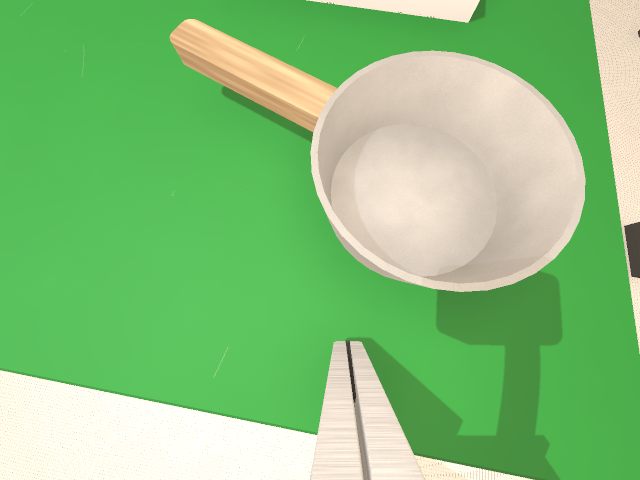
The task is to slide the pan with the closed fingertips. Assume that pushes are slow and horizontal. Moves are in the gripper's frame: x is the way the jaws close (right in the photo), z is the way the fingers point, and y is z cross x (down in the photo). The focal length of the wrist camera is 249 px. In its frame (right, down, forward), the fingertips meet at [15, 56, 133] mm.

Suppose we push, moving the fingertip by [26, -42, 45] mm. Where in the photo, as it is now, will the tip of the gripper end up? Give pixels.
[386, 232]

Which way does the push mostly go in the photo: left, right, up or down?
up

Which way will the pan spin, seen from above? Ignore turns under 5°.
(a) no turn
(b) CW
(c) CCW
a

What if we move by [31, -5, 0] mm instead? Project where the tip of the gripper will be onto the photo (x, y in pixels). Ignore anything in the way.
[406, 337]
